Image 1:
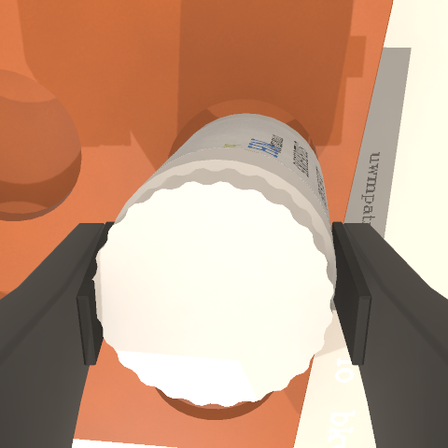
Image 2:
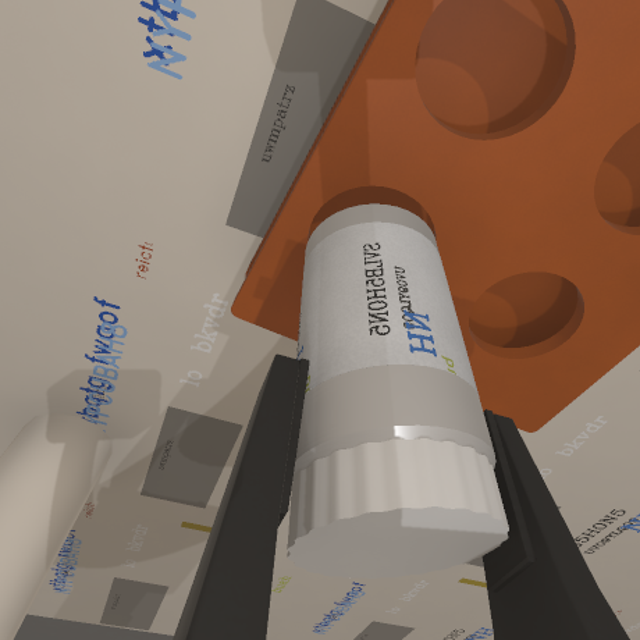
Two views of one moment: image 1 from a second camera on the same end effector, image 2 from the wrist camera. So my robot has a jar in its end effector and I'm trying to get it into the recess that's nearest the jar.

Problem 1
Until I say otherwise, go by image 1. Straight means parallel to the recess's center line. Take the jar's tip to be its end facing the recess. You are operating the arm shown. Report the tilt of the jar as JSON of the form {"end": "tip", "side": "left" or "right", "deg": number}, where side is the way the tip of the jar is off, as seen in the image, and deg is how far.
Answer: {"end": "tip", "side": "right", "deg": 6}
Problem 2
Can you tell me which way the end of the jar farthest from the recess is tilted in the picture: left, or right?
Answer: Left
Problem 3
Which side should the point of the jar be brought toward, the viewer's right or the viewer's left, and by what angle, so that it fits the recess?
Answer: The viewer's left, 6°
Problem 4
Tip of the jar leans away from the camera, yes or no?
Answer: Yes
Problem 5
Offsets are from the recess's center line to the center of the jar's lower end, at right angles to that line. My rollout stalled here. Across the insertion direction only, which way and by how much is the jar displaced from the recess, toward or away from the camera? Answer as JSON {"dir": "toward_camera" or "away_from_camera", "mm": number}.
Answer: {"dir": "away_from_camera", "mm": 2}
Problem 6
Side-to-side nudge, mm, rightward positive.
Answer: -1 mm
